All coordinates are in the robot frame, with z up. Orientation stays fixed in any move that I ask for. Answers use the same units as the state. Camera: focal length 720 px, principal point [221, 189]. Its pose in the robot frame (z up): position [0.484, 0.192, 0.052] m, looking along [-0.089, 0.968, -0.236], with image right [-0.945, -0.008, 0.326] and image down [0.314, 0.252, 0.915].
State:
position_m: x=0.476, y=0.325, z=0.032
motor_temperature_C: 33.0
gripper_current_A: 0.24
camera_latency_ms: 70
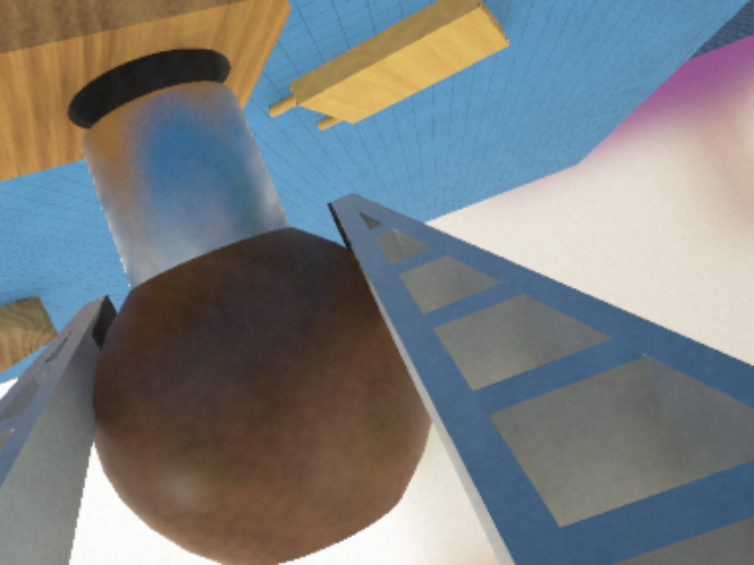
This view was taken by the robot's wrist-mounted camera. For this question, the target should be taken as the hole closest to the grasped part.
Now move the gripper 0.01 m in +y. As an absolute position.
x=0.476, y=0.335, z=0.032
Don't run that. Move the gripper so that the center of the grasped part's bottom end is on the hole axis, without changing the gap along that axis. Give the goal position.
x=0.476, y=0.328, z=0.032
